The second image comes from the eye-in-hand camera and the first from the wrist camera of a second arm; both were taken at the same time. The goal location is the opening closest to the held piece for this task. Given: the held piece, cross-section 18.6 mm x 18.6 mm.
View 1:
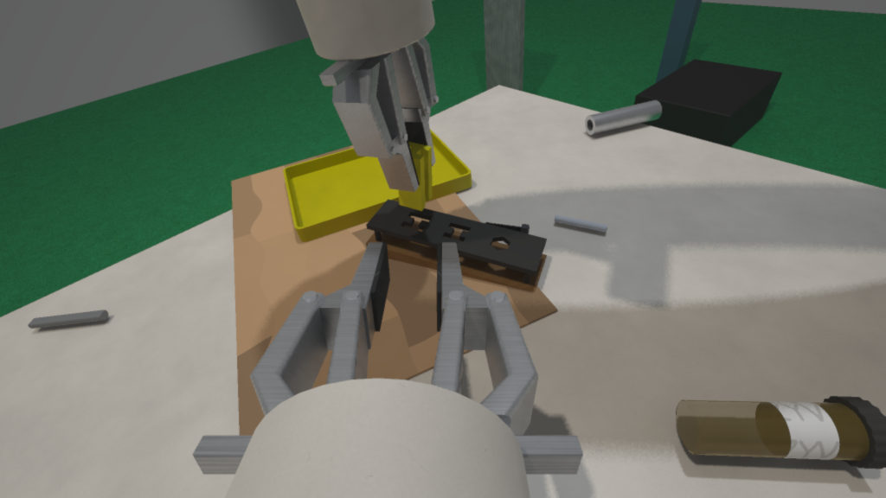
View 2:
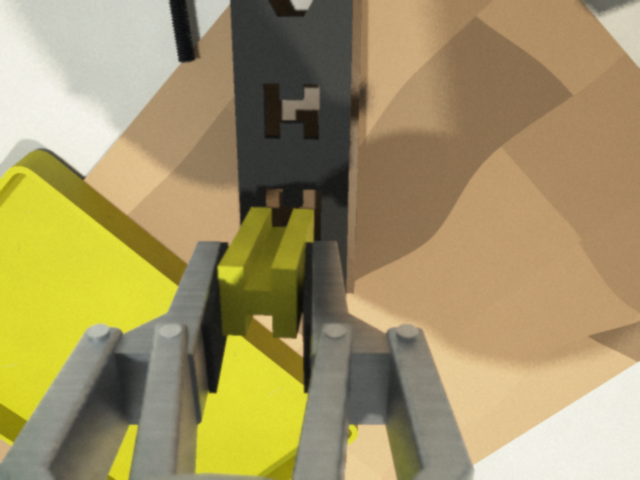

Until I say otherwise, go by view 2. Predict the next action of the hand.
Move the held piece 1 mm right and 1 mm away from the camera. Then guide it straight in.
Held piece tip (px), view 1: (416, 200)
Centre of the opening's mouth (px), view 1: (416, 221)
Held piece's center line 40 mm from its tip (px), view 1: (413, 155)
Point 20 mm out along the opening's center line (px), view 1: (414, 201)
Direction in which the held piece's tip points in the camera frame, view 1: [-0.01, 0.72, 0.69]
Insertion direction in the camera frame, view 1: [0.02, 0.73, 0.69]
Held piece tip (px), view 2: (282, 237)
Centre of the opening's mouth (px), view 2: (292, 216)
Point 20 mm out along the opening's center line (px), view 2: (285, 240)
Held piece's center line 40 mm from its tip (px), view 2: (260, 296)
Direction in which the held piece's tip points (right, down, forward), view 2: [0.09, -0.36, 0.93]
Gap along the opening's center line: 20 mm
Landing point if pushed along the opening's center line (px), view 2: (290, 213)
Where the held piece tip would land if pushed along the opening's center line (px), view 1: (417, 221)
